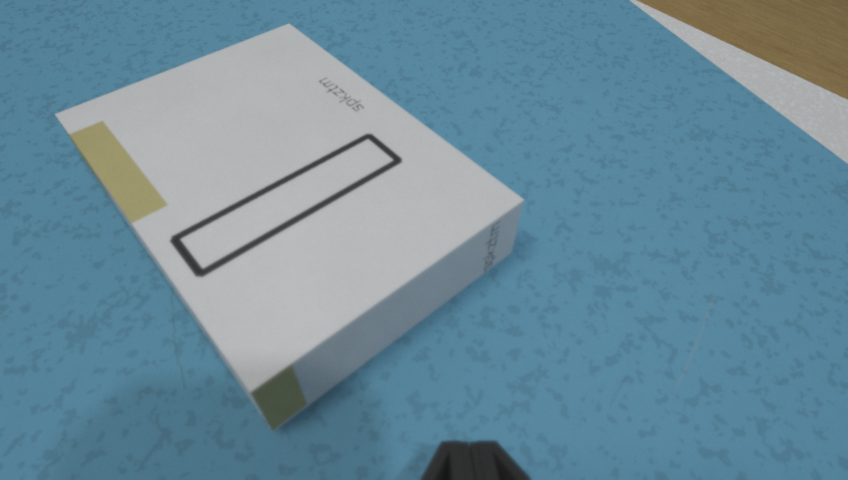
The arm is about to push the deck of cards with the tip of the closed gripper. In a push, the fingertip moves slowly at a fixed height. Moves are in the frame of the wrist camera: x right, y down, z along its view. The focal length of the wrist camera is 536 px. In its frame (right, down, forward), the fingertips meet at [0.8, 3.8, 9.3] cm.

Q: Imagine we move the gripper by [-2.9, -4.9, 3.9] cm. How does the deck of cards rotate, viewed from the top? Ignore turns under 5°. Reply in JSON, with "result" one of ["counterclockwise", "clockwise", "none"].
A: {"result": "counterclockwise"}

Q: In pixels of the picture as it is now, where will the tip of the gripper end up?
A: [339, 194]

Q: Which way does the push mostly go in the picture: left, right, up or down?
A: up

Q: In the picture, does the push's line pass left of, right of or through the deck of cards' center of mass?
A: Right of it
